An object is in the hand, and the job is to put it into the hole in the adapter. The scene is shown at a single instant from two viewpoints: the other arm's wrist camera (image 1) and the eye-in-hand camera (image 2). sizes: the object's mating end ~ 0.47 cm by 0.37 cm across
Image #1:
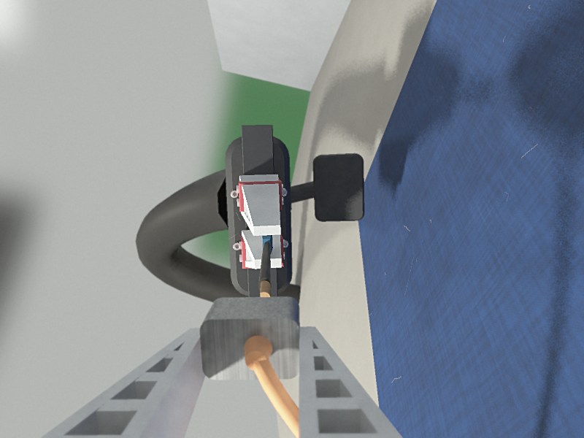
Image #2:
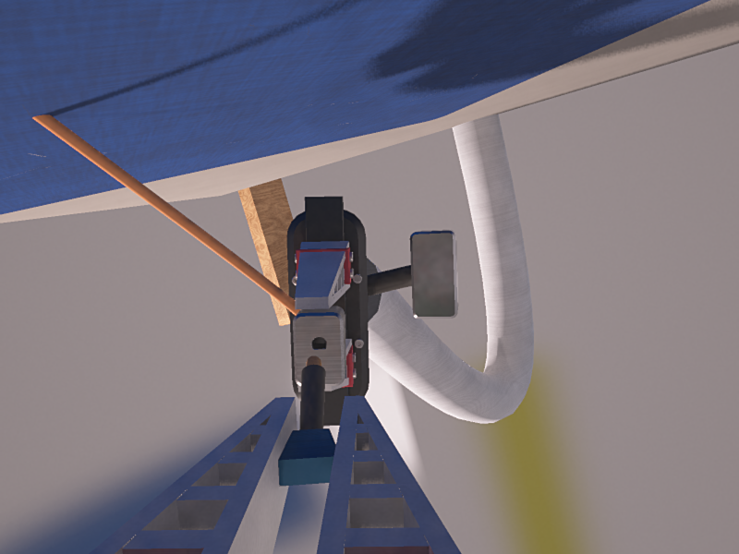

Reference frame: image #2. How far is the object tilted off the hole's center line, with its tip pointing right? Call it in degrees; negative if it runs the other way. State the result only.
-5

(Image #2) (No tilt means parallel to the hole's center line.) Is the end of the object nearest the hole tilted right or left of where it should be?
left

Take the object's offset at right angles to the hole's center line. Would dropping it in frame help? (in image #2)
No

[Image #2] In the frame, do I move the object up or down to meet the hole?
up

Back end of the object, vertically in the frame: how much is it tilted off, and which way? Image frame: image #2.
3°, down

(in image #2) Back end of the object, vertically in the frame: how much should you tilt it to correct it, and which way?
3°, up
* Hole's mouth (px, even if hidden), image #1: (263, 322)
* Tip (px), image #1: (264, 297)
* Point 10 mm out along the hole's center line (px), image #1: (266, 308)
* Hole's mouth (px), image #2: (319, 344)
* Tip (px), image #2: (313, 362)
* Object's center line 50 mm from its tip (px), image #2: (311, 432)
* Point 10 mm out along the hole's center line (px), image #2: (316, 351)
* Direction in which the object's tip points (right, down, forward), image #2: [-0.10, -0.15, 0.98]
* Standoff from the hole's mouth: 19.4 mm
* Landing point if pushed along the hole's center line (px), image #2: (319, 348)
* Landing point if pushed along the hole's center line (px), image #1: (258, 322)

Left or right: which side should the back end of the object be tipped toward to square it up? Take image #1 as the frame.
Right
